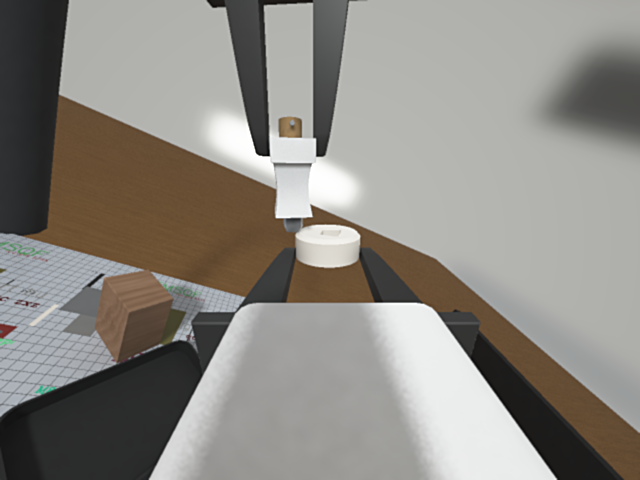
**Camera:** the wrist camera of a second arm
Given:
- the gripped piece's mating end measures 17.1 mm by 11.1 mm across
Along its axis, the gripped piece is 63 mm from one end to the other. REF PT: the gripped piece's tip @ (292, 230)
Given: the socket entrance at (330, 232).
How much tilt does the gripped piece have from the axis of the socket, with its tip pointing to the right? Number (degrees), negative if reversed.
0
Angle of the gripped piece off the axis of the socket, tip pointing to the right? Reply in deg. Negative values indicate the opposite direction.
0
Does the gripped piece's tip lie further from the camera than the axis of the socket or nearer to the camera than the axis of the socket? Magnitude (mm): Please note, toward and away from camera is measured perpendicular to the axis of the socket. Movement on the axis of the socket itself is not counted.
Unclear from this view: somewhere between 5 mm nearer and 5 mm further. A closer look or another angle would help.
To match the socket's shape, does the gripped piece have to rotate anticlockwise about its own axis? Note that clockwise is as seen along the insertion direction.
No
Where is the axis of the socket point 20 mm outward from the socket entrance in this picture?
(331, 200)
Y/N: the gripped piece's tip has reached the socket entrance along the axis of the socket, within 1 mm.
Yes
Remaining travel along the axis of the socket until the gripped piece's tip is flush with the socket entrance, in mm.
0 mm
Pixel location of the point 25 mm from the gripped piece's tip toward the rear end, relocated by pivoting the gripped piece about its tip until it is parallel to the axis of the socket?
(291, 190)
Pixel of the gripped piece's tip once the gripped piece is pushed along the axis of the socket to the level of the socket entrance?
(292, 230)
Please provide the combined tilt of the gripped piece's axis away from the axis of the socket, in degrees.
0 degrees
